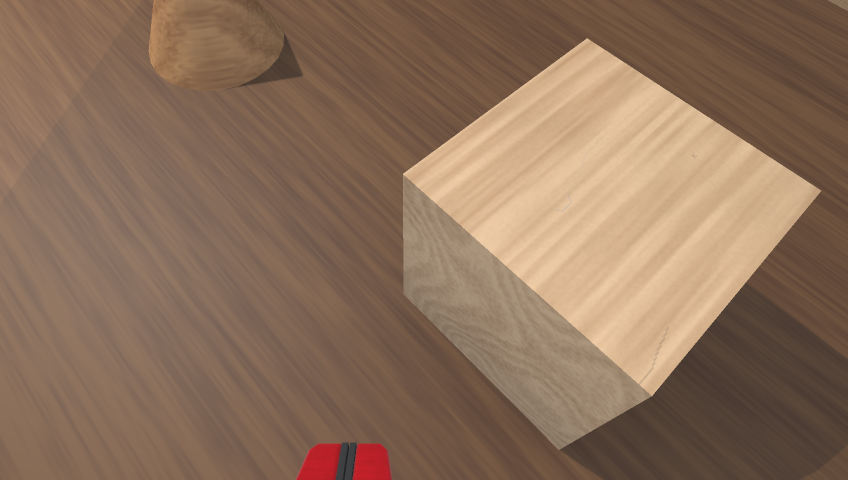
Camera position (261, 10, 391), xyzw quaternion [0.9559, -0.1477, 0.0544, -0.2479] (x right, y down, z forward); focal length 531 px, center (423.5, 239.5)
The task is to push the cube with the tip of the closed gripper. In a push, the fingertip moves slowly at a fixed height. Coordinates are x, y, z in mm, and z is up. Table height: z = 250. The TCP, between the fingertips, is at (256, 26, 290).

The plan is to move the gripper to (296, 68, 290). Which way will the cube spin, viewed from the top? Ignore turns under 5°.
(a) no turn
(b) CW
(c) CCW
b

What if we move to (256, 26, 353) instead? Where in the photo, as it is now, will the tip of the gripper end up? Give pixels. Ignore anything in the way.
(282, 325)

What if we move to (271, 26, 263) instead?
(425, 447)
